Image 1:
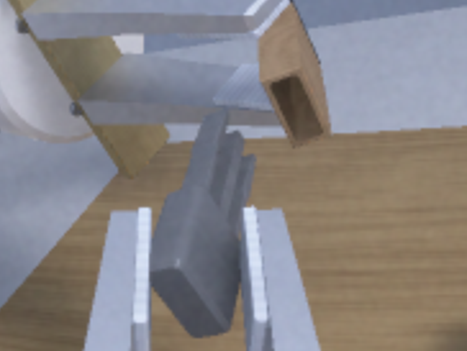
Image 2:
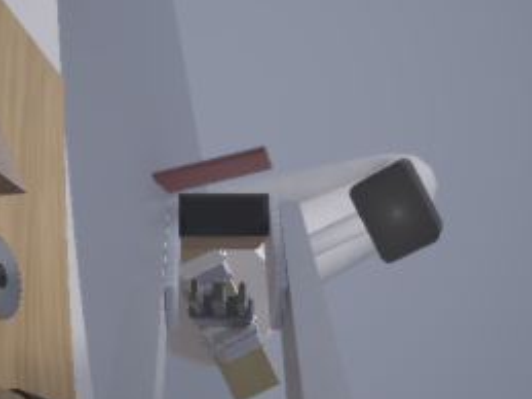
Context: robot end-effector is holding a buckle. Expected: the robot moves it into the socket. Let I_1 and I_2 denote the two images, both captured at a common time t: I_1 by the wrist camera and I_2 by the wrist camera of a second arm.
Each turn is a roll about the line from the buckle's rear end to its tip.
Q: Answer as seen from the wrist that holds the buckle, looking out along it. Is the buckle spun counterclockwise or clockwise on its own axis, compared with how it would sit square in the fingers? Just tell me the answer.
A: Counterclockwise
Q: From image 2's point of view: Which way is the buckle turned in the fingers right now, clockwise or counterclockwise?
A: Clockwise
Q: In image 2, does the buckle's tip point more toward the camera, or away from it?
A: Toward
